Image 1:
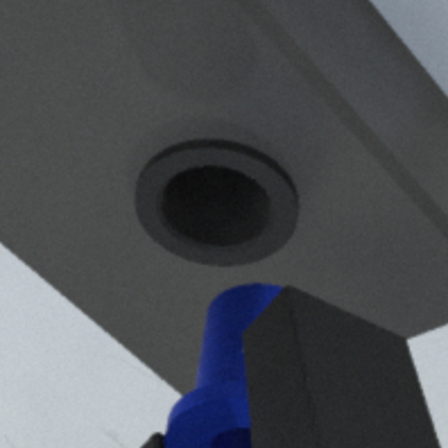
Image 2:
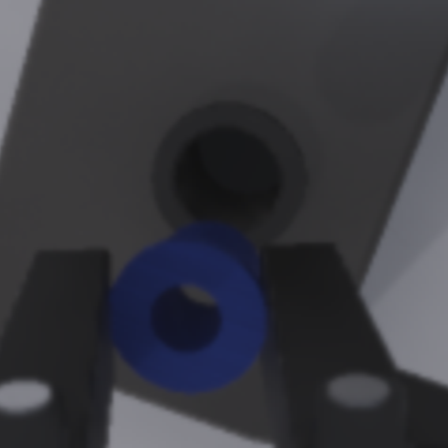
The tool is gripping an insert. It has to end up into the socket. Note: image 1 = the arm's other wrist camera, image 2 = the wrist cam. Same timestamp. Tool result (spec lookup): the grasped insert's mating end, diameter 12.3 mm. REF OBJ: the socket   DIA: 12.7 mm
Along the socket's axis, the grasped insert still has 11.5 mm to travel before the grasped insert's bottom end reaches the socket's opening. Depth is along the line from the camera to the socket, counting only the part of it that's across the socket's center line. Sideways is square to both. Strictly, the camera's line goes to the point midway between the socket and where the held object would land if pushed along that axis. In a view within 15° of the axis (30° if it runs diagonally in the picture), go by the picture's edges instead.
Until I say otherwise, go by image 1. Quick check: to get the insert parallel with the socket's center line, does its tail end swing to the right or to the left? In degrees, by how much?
0°
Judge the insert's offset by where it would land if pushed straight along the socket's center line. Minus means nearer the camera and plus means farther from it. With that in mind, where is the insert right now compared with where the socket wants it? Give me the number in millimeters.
+4 mm
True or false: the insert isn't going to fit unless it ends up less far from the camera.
True
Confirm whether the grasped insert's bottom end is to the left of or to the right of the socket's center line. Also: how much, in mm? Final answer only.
Right, 7 mm
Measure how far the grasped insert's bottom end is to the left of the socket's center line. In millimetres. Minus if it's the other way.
-7
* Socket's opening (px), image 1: [215, 210]
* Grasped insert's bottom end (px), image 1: [263, 321]
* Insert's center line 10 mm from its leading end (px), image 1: [254, 397]
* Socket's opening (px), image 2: [227, 181]
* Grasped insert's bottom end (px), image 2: [208, 272]
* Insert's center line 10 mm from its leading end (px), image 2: [195, 299]
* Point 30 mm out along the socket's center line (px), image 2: [186, 249]
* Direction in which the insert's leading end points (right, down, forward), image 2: [0.21, -0.32, 0.92]
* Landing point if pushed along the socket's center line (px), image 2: [222, 245]
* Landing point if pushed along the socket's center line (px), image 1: [271, 245]
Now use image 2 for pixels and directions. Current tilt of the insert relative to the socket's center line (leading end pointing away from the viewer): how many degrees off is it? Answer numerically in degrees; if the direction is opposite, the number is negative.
0
